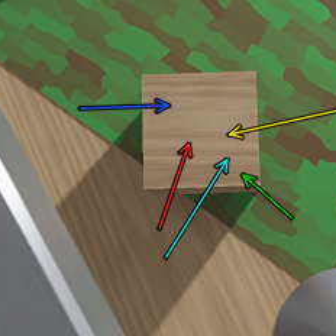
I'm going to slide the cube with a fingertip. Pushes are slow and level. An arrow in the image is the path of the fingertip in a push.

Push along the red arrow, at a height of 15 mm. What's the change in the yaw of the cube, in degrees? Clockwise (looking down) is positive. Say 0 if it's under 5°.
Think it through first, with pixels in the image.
The push goes from (159, 228) to (188, 144).
In the image, it goes mostly up.
The center of mass is at (203, 136).
The push's line passes left of the center of mass.
Pushing up, left of the center of mass, turns it clockwise.
Answer: 22
